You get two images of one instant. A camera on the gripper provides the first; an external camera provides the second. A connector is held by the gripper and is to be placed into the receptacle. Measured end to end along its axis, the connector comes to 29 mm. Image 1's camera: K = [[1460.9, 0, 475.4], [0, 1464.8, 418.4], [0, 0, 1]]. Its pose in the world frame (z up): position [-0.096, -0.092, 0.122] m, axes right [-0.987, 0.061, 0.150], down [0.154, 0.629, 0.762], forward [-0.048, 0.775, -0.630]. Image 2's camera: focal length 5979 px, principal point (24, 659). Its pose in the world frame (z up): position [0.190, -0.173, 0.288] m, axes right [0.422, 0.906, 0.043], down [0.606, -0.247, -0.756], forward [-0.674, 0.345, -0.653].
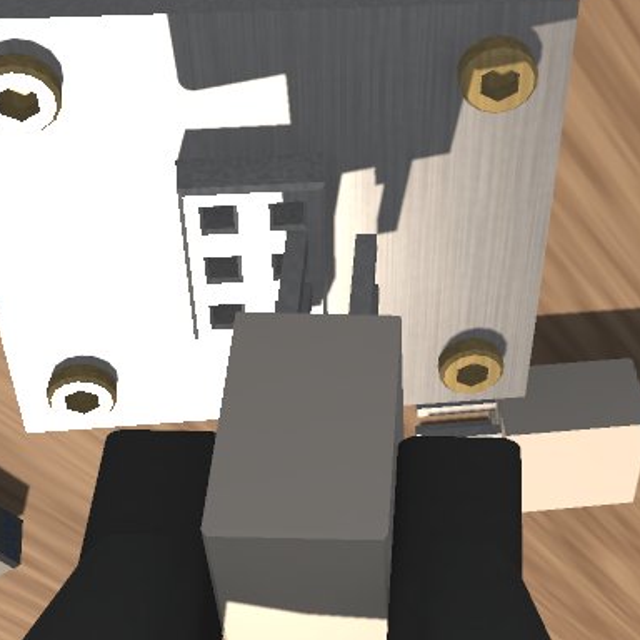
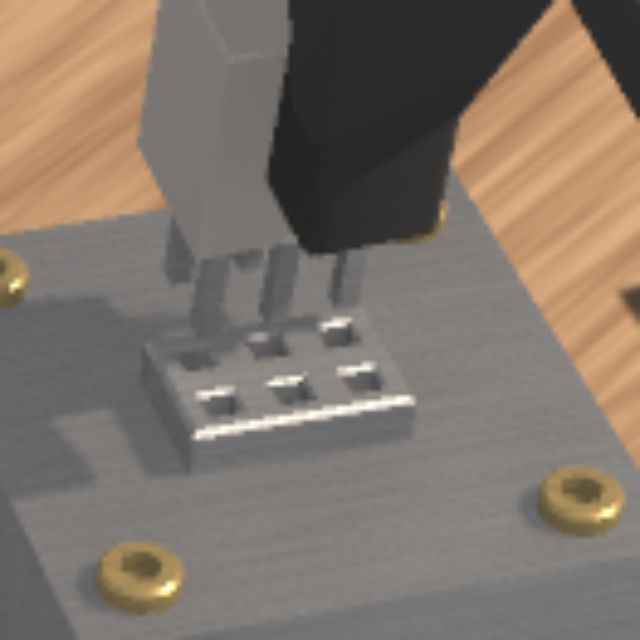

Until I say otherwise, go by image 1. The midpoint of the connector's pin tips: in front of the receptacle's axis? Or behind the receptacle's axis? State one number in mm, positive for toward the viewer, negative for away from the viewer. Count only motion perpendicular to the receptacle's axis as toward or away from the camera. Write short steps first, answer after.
Image 1: tip at (335, 289), receptacle at (257, 268)
Image 2: tip at (259, 288), receptacle at (279, 367)
Let g be the gap along the axis, d the offset away from image 1's camera, and s the offset to the right in image 1
s ≈ 5.8 mm
In image 1 it looks 2.0 mm out along the axis: 0.69 g + 0.72 d - 0.03 s = 2.0
In image 2 it looks -1.8 mm across the axis (right is positive): 0.9 d - 0.43 s = -1.8
Solving: g = 2.3 mm, d = 0.8 mm
So: -0.8
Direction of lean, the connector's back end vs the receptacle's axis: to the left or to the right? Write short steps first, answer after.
Tip at (335, 289)
20 mm back along its center line: (314, 500)
If it were straight, that would be at (362, 499)
The difference has a component of 47.5 px to the left
At about 14.86 px/mm, that's 47.5 / 14.86 = 3.2 mm
Its back end leans asin(3.2 / 20) = 9° that way, so its tip points to the right
So: left
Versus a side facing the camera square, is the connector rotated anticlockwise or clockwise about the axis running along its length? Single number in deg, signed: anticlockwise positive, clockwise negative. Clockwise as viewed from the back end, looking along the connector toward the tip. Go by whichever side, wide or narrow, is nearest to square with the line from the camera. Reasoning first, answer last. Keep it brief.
Across its tip, its midline runs from (292, 288) to (378, 290)
Square to the camera, that would run from (292, 285) to (378, 294)
So it's rolled about 7° anticlockwise
So: +7
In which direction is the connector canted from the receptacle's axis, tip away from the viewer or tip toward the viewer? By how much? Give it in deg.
0 degrees
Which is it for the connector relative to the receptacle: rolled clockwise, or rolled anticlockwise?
anticlockwise
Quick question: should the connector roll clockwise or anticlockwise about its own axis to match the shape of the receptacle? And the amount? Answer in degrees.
clockwise, 2 degrees
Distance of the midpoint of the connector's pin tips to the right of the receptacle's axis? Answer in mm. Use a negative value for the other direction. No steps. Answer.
+5.8
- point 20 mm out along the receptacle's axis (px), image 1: (273, 474)
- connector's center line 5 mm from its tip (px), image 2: (269, 237)
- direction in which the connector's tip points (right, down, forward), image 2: [-0.10, 0.65, 0.76]
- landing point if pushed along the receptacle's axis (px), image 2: (257, 316)
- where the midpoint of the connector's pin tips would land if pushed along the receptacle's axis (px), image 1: (332, 268)
